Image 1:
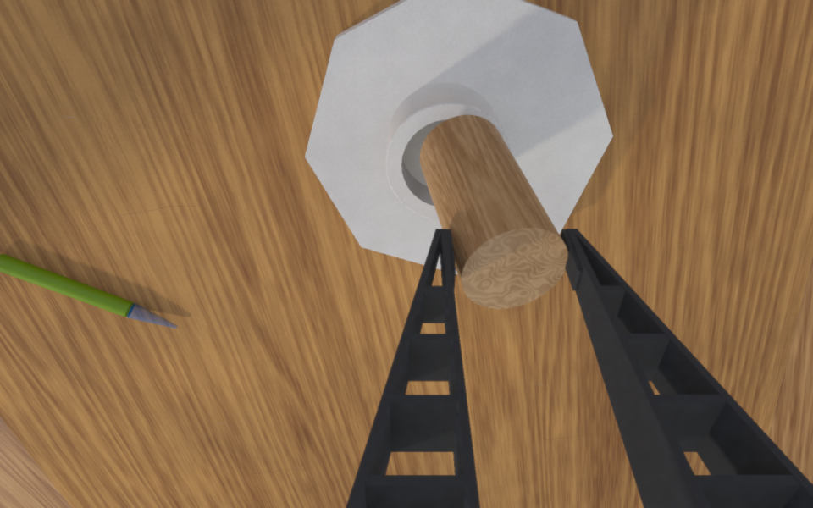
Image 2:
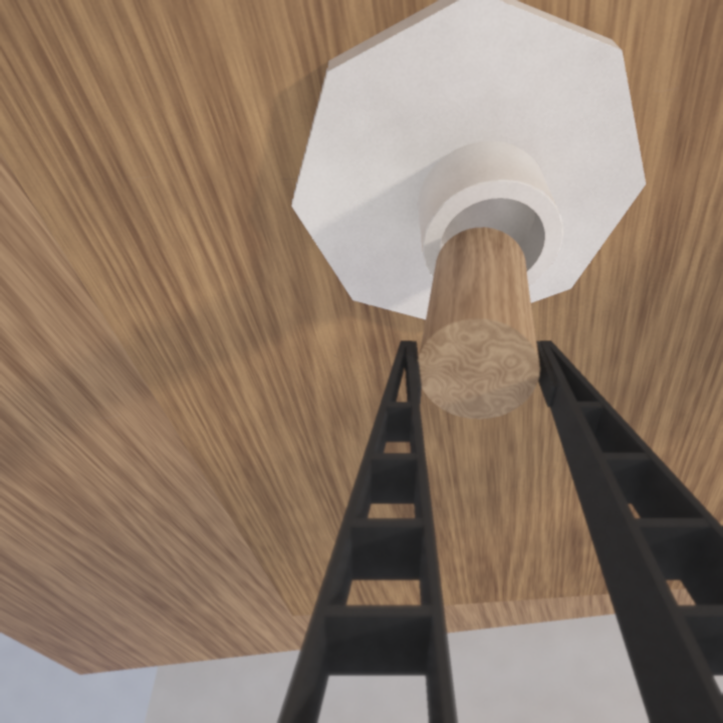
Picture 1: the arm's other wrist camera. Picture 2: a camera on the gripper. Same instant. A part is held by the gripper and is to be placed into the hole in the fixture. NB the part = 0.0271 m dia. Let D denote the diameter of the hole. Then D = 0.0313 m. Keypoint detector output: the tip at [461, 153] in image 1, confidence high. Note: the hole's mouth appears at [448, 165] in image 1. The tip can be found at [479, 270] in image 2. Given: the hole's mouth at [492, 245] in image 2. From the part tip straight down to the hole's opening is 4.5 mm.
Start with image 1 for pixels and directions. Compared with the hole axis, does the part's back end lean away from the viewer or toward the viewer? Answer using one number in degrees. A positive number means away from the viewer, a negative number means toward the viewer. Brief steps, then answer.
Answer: Tip at [461, 153]
50 mm back along its center line: [508, 256]
If it were straight, that would be at [479, 227]
The difference has a component of 37.8 px away from the viewer
At about 3.47 px/mm, that's 37.8 / 3.47 = 10.9 mm
Its back end leans asin(10.9 / 50) = 13° that way, so its tip points toward the viewer
Answer: 13
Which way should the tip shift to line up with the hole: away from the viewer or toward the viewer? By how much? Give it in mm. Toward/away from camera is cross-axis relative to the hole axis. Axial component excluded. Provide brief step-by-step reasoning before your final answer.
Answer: Image 1: tip at [461, 153], hole at [448, 165]
Image 2: tip at [479, 270], hole at [492, 245]
Let g be the gap along the axis, d the offset away from image 1's camera, and s the offset to the right in image 1
s ≈ 4.8 mm
In image 1 it looks -2.9 mm out along the axis: 0.38 g + 0.93 d - 0.03 s = -2.9
In image 2 it looks 6.0 mm out along the axis: 0.57 g - 0.82 d - 0.1 s = 6.0
Solving: g = 4.5 mm, d = -4.8 mm
Answer: away, 4.8 mm
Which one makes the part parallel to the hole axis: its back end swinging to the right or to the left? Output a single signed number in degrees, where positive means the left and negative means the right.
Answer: 7
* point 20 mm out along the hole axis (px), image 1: [452, 190]
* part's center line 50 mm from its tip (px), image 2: [477, 359]
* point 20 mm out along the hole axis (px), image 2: [502, 285]
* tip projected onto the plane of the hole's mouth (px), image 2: [477, 261]
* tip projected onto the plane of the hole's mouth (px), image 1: [459, 148]
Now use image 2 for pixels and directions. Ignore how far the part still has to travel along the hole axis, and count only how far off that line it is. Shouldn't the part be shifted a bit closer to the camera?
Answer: Yes
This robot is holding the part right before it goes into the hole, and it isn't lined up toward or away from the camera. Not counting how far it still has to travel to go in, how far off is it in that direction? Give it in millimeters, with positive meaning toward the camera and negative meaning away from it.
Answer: -4.4 mm
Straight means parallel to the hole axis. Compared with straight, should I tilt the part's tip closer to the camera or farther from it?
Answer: Closer to the camera.
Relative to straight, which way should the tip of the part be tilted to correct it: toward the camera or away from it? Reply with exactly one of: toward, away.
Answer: toward
